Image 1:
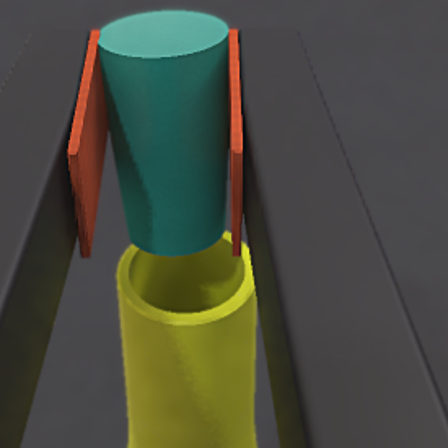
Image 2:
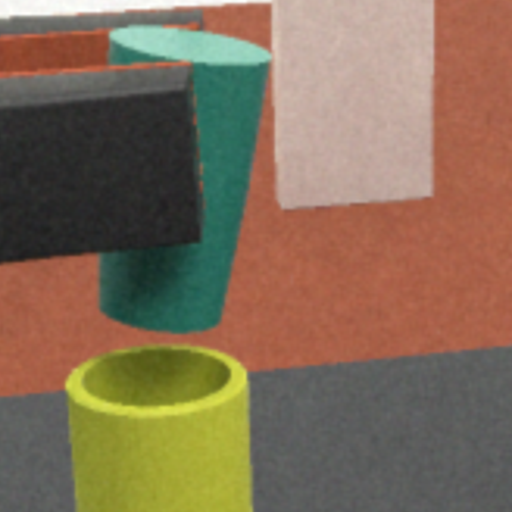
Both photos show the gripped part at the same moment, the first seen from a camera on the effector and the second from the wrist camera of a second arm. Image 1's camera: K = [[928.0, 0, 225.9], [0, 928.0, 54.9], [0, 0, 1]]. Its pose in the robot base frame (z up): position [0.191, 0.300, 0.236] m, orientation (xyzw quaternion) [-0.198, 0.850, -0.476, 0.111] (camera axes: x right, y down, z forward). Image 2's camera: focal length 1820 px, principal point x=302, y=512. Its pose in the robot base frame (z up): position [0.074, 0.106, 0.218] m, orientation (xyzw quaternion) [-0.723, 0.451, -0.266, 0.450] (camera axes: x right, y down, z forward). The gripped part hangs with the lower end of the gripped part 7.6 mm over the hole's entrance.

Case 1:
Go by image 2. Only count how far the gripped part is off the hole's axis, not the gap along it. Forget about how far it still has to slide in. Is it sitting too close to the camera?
No
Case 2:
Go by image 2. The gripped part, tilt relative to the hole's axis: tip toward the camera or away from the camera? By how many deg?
Toward, 1 deg
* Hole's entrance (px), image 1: x=187, y=269
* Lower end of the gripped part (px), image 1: x=176, y=228
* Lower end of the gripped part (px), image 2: x=159, y=311
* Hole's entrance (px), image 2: x=156, y=376
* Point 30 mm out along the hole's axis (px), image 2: x=141, y=123
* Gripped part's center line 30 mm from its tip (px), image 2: x=190, y=51
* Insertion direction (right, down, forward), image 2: [0.02, 0.89, 0.45]
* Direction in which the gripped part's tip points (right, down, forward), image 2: [-0.14, 0.90, 0.41]
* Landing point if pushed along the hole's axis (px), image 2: x=163, y=372
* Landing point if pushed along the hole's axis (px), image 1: x=178, y=266
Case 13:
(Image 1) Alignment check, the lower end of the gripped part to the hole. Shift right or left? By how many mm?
Right, 1 mm
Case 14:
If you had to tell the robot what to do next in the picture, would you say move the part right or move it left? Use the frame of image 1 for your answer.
I'd say move it right.
